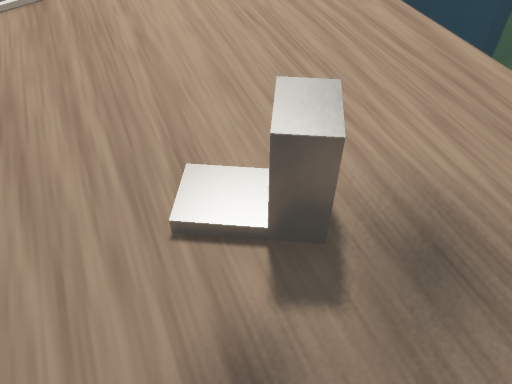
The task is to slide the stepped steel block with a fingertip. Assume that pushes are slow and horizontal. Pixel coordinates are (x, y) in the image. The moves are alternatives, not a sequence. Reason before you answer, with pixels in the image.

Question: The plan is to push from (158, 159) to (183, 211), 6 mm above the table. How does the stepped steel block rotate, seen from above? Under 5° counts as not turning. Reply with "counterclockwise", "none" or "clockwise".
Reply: Center of mass: (285, 171)
Looking along the push, its line passes 46 mm right of the center of mass.
Pushing on the right turns it counterclockwise.
Answer: counterclockwise

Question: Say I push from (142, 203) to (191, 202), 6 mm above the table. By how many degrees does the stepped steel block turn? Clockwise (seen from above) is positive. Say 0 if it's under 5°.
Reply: Center of mass: (285, 171)
The line of the push goes through the center of mass.
That leaves almost no lever to turn it.
Answer: 0
